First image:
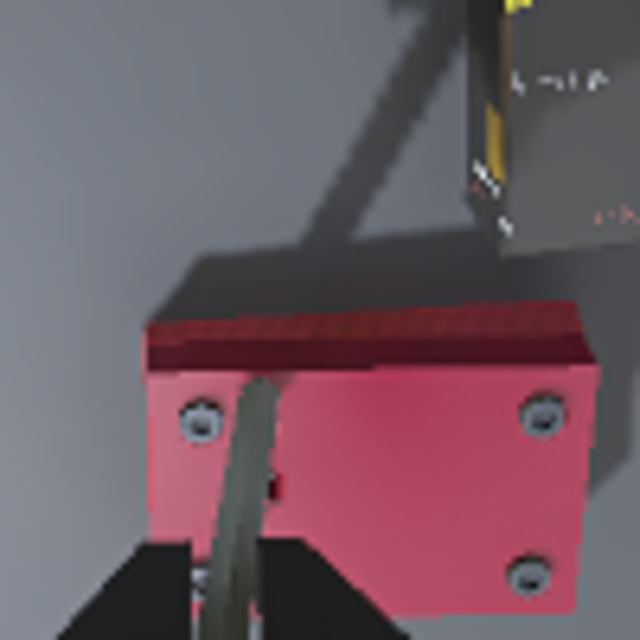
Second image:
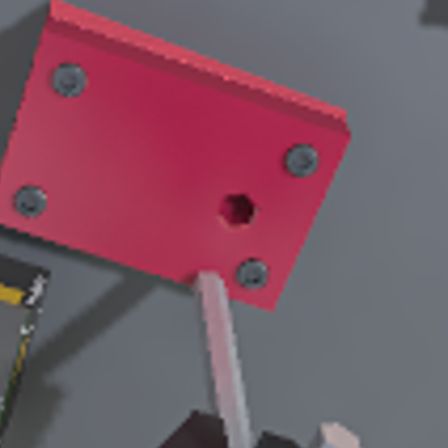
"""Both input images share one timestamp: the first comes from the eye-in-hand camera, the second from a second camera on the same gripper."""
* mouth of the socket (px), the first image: (256, 488)
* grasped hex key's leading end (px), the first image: (260, 397)
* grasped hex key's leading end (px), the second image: (208, 283)
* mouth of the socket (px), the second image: (237, 212)
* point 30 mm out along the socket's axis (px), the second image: (242, 307)
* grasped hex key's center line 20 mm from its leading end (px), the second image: (220, 360)
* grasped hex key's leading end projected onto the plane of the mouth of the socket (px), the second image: (208, 278)
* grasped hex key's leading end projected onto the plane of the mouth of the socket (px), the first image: (259, 390)
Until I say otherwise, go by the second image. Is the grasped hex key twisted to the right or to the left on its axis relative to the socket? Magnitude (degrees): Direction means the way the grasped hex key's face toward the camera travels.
Unclear from this view: somewhere between 16° left and 18° right. A closer look or another angle would help.
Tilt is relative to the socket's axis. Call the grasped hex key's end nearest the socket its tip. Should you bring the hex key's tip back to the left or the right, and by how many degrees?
The right, 5°
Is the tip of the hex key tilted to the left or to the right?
The tip is tilted to the left.
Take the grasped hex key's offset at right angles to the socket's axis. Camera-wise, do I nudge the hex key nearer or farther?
nearer
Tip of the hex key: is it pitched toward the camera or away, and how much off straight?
Toward, 6°
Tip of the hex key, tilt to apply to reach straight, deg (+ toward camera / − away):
-6°
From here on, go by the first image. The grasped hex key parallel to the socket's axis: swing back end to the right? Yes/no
yes
